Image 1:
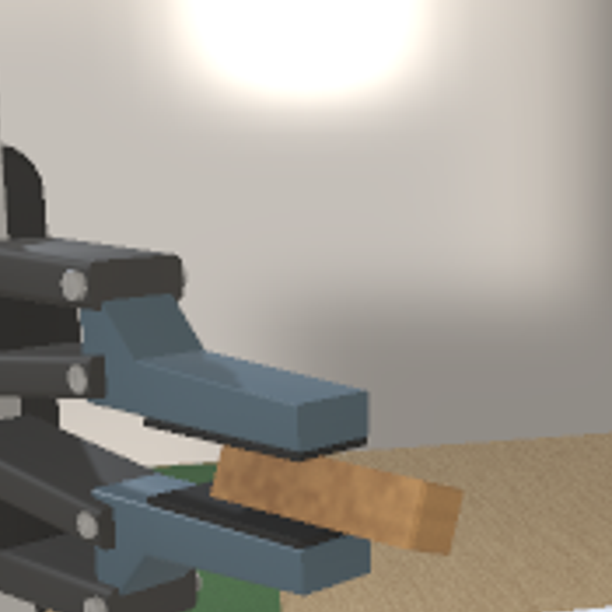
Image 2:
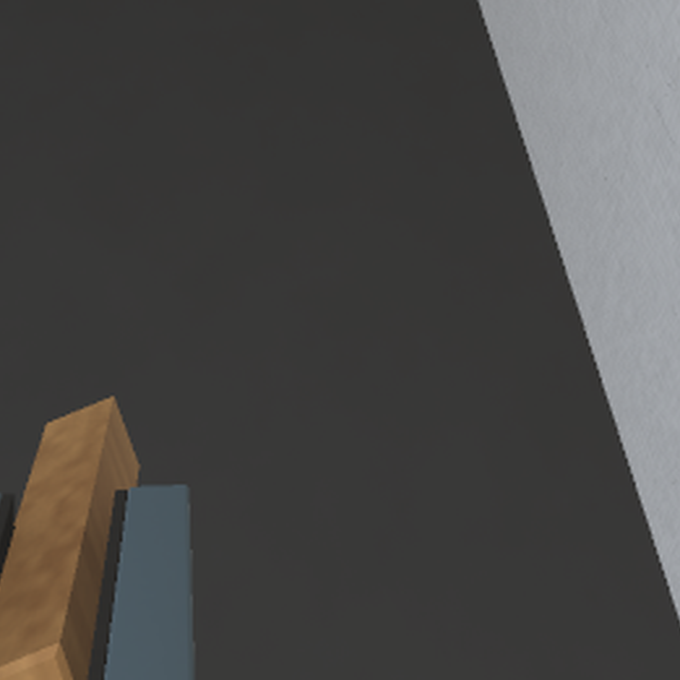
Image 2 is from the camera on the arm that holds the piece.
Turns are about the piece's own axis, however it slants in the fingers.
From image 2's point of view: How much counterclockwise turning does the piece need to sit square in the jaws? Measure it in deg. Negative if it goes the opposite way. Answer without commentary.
-20
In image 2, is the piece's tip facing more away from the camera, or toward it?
Away
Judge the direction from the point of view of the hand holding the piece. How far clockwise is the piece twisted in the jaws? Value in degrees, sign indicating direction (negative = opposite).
-20
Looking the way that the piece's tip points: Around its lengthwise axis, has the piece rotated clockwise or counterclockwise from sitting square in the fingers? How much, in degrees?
20° counterclockwise
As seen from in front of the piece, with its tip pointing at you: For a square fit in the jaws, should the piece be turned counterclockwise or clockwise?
Counterclockwise
